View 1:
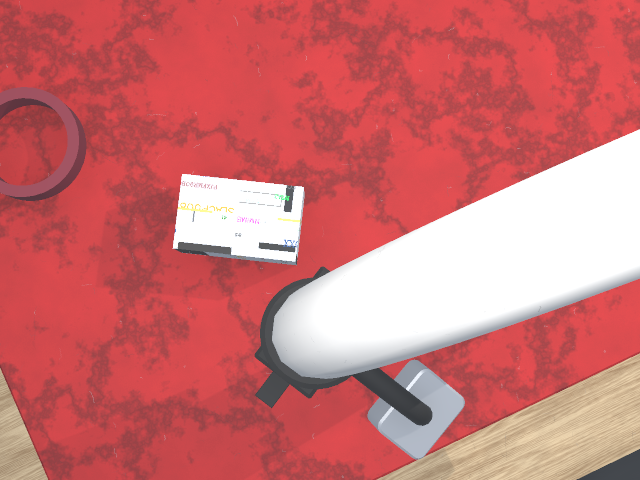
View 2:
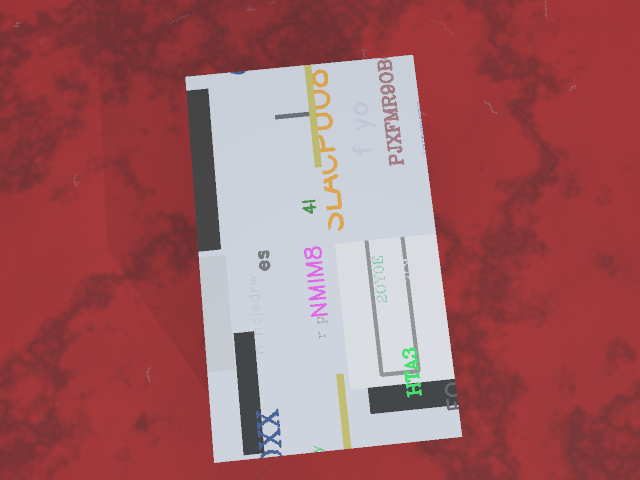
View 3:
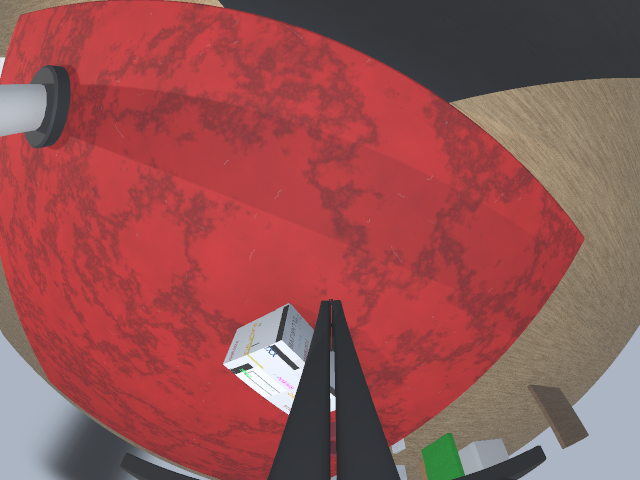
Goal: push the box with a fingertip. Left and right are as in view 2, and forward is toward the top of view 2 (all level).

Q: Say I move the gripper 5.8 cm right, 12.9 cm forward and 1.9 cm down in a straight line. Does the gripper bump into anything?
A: No
